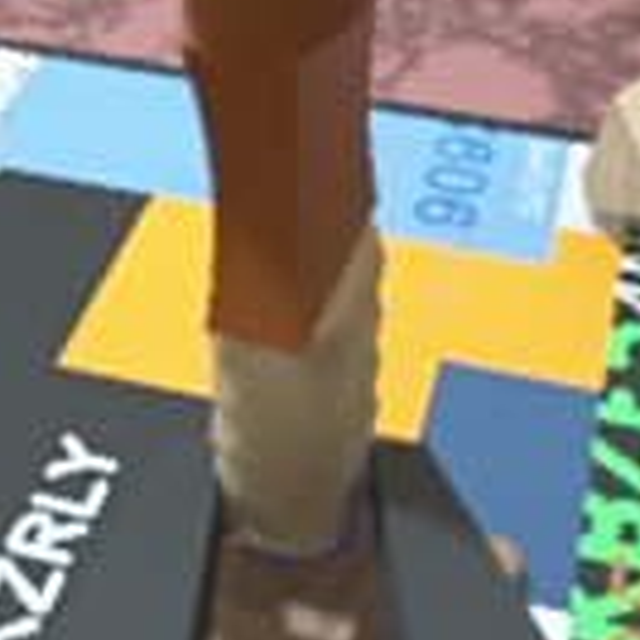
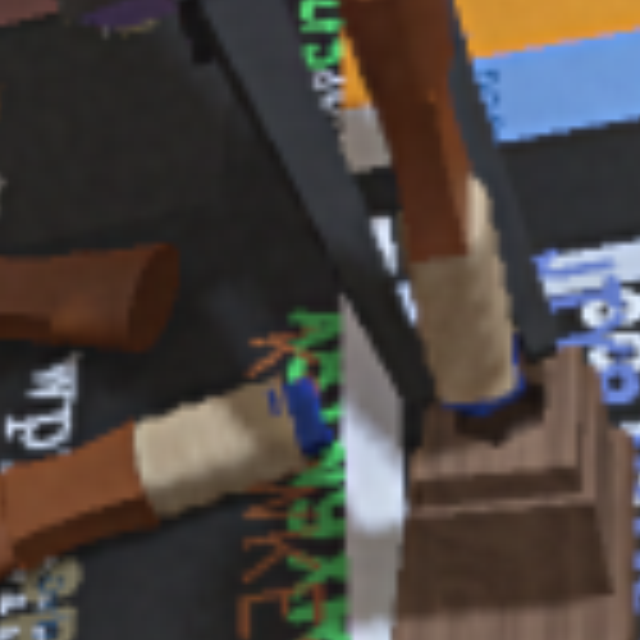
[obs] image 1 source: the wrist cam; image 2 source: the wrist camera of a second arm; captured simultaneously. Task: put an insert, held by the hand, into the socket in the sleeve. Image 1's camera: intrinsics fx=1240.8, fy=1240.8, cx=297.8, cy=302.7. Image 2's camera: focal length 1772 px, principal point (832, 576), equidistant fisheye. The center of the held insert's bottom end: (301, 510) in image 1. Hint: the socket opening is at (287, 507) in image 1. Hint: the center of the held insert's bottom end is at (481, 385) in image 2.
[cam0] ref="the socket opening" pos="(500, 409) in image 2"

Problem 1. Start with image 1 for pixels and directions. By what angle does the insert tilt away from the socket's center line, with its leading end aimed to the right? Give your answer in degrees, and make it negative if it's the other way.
+1
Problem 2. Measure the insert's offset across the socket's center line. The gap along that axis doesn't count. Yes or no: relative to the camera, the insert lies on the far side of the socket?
No
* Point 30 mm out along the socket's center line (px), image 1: (285, 322)
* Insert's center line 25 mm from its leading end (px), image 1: (298, 353)
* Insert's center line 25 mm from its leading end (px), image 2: (454, 272)
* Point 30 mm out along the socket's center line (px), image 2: (466, 272)
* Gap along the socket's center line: 3.7 mm
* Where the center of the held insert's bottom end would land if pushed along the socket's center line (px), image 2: (485, 401)
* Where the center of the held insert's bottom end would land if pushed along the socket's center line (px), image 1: (301, 529)
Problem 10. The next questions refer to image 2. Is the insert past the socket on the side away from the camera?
Yes
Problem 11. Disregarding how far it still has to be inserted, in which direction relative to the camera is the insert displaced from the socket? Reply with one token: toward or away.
away
